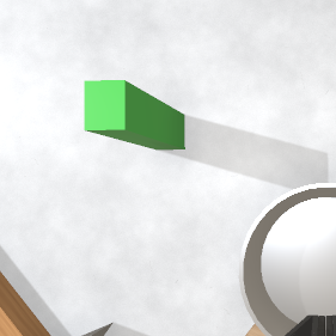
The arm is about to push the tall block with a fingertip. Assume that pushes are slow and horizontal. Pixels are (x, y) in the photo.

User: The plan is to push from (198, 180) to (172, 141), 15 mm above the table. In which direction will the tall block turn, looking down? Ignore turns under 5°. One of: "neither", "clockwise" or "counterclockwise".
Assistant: neither
